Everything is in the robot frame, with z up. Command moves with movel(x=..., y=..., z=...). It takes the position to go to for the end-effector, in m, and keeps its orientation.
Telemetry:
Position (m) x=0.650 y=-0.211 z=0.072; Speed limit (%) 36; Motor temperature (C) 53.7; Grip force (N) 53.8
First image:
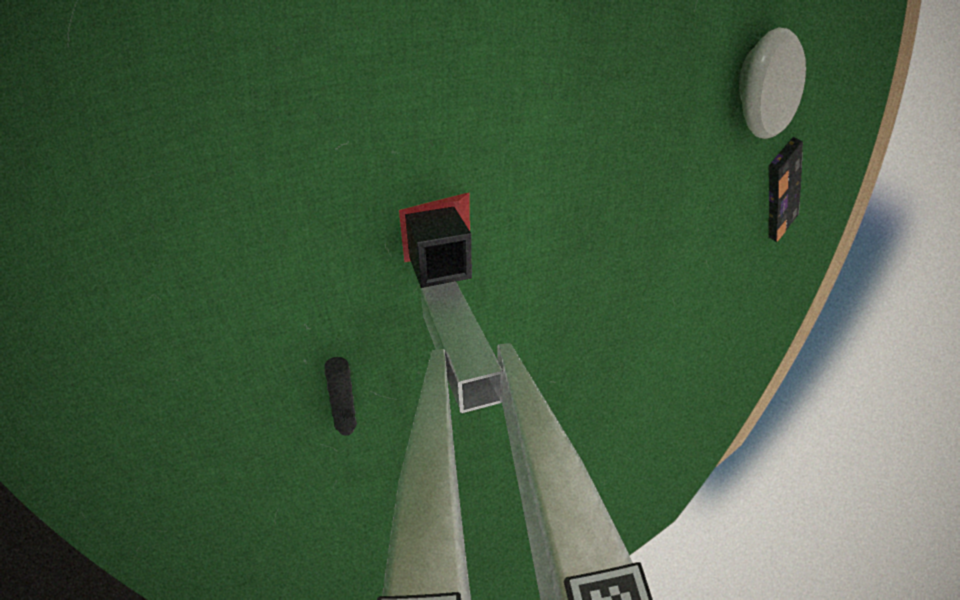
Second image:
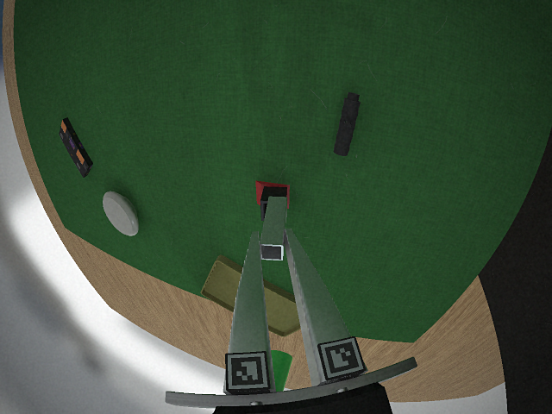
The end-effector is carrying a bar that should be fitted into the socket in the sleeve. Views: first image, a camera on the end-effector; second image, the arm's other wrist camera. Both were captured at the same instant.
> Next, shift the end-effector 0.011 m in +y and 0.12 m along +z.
movel(x=0.650, y=-0.200, z=0.192)
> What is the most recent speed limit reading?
36%
